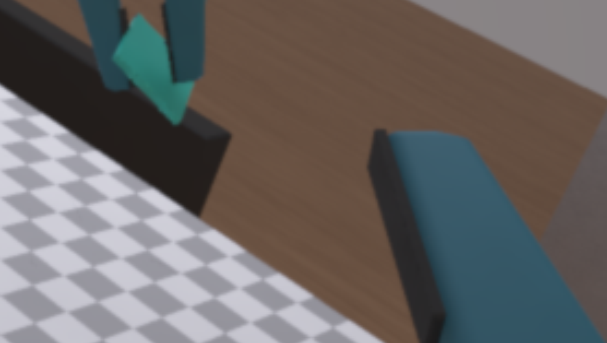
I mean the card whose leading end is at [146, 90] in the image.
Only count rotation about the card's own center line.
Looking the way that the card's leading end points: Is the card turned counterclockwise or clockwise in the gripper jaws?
Clockwise

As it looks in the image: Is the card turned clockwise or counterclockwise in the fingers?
Counterclockwise

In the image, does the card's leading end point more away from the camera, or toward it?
Toward

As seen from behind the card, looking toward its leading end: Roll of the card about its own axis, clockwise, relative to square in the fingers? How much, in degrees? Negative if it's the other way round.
31
